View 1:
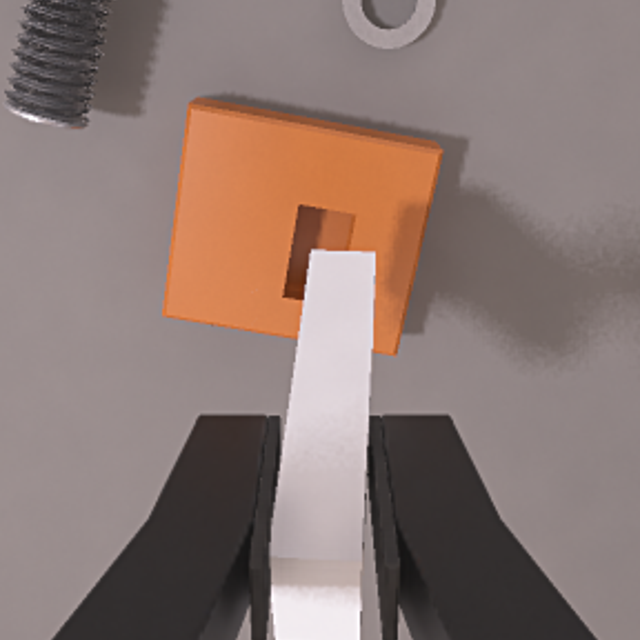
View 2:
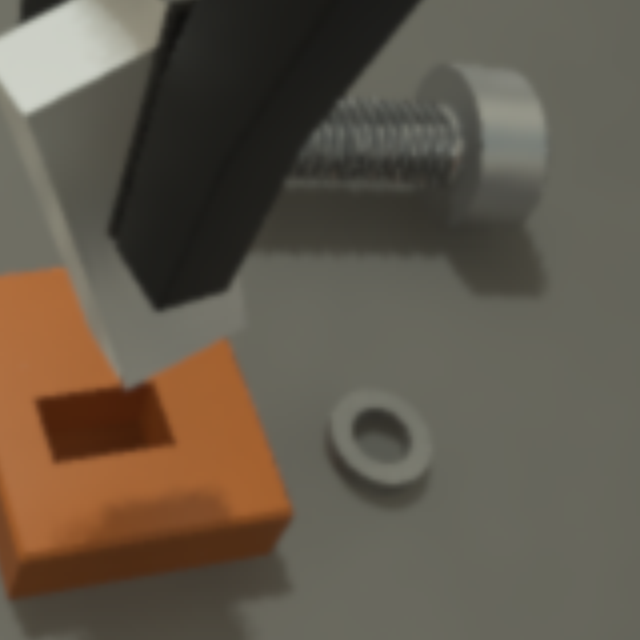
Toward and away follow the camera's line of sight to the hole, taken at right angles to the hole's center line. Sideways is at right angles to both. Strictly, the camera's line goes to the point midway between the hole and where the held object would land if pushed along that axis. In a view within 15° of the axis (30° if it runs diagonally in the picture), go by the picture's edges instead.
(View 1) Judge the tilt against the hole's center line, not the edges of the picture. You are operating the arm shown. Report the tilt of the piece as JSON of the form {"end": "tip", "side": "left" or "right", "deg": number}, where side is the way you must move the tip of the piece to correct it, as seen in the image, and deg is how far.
{"end": "tip", "side": "left", "deg": 4.1}
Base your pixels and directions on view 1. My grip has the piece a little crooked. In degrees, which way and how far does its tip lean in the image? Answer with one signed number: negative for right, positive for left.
-4.1°
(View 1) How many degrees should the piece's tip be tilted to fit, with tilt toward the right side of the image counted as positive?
-4.1°
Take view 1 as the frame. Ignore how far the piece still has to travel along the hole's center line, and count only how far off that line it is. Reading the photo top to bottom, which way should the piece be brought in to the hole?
Toward the bottom
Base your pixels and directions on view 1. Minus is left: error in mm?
4 mm
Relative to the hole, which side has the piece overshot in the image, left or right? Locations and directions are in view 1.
Right
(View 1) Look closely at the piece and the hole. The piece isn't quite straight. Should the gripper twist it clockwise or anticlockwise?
clockwise
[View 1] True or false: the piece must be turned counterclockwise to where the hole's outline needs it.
False
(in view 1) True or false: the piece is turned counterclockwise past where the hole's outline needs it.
True
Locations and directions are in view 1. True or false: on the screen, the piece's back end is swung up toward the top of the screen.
False
